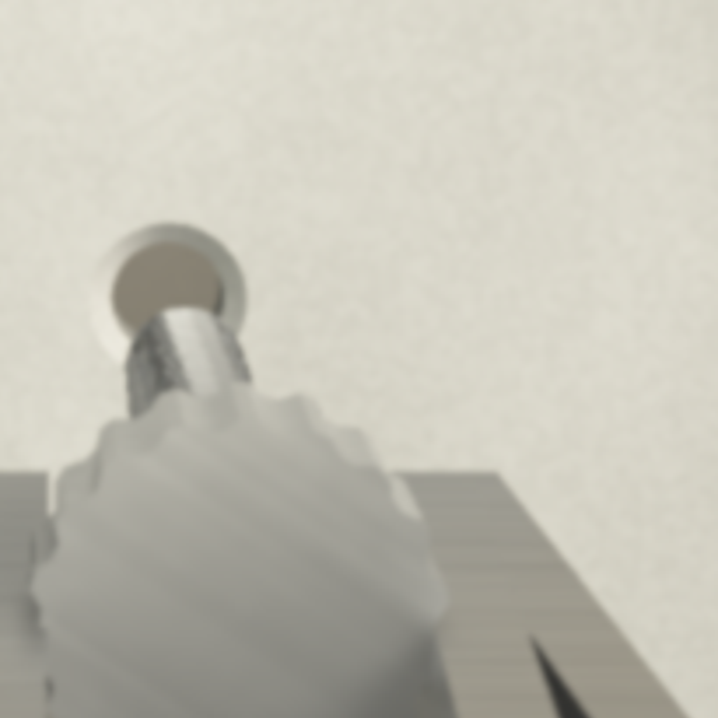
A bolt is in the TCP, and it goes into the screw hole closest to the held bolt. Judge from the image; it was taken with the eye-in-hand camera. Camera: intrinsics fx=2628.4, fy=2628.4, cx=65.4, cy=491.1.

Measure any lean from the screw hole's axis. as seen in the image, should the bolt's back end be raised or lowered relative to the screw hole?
it should be raised.
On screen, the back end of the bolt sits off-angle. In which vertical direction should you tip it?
Up
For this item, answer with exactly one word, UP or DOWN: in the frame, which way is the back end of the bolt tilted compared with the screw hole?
DOWN
